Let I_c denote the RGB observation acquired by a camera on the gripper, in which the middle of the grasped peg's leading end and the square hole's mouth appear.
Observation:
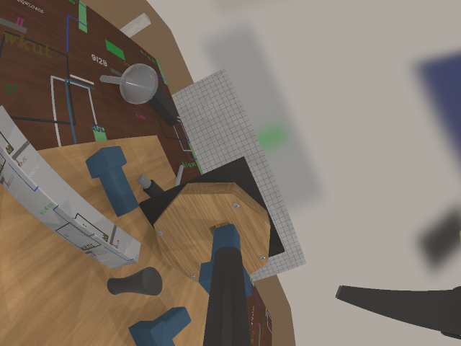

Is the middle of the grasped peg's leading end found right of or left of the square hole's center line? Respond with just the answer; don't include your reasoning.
Right

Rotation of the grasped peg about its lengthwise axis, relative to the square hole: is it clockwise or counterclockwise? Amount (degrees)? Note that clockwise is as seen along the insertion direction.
Clockwise, 4°

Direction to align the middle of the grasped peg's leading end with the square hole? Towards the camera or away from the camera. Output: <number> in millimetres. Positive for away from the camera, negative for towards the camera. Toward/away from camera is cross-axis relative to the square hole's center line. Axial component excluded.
3

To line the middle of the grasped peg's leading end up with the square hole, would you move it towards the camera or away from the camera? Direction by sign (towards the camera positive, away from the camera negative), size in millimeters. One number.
-3
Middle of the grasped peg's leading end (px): (227, 234)

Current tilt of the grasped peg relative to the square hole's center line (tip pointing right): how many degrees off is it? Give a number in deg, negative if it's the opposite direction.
-4
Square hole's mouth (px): (222, 233)
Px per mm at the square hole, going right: 1.2
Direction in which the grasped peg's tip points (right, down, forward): [0.00, -0.38, 0.93]
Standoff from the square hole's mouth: 4 mm
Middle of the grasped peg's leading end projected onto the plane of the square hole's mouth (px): (227, 231)
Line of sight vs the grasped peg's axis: 40°

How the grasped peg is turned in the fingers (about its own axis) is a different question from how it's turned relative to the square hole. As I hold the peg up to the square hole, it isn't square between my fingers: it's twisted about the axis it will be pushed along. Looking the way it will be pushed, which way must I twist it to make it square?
Clockwise

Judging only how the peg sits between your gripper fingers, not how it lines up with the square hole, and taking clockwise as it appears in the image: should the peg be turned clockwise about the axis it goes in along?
Yes

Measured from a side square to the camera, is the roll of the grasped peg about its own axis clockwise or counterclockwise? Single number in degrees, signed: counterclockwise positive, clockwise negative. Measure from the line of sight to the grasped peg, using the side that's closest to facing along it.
23
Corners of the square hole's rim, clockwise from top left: (207, 228), (227, 221), (237, 238), (217, 244)
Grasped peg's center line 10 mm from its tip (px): (226, 242)
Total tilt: 5°
